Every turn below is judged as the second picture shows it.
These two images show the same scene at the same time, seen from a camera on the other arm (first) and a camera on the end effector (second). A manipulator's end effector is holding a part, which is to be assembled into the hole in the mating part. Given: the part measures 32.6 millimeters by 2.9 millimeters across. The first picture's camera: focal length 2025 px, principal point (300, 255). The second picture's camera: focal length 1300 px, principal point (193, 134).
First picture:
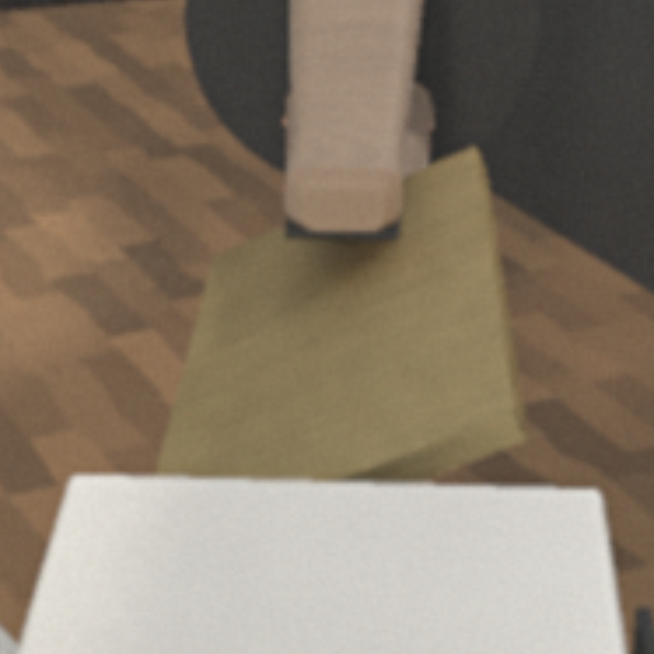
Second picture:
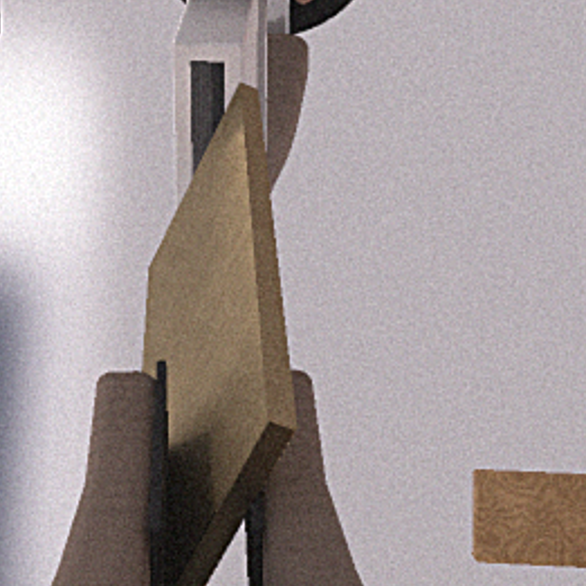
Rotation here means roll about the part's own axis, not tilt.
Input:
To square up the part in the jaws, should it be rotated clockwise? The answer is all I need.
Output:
no

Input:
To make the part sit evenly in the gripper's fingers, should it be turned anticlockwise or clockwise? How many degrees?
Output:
anticlockwise, 24°

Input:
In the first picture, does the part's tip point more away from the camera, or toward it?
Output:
toward

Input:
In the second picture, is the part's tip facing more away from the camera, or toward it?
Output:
away
